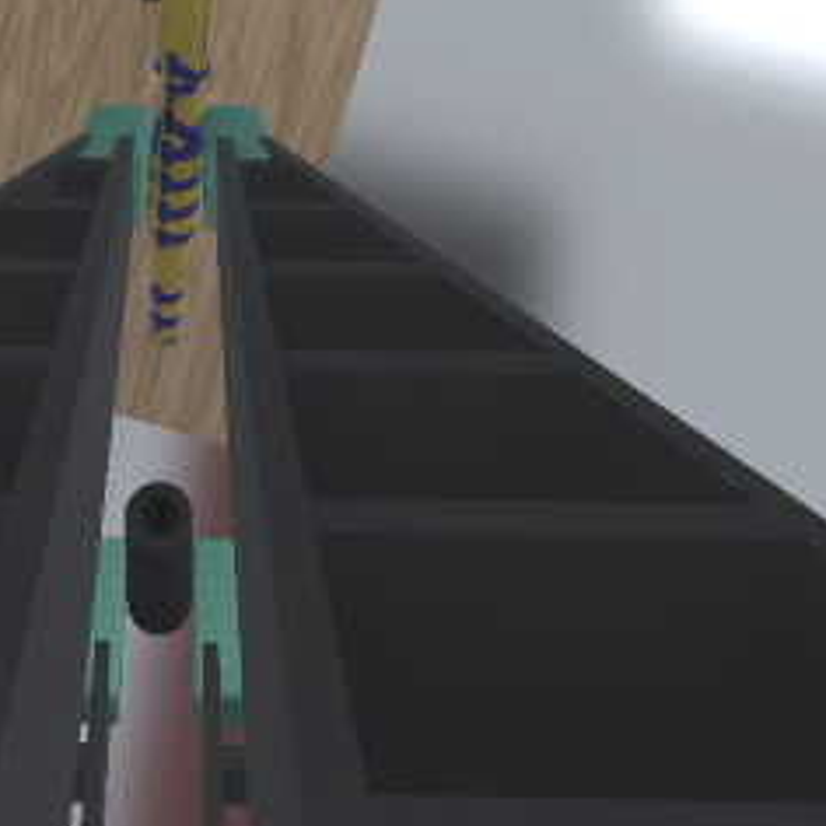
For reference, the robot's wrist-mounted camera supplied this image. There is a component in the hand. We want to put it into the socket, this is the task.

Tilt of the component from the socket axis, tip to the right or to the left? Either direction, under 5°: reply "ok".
ok

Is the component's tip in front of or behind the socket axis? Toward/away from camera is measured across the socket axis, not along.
Behind

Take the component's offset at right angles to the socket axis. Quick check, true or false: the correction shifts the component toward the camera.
True

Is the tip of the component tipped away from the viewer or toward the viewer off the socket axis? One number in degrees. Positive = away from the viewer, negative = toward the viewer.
0

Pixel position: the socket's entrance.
(158,514)

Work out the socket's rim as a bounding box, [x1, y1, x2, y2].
[139, 494, 178, 535]

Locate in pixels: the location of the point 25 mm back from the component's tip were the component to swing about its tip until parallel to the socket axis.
(163,221)

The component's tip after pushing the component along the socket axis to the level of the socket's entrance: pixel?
(164,432)
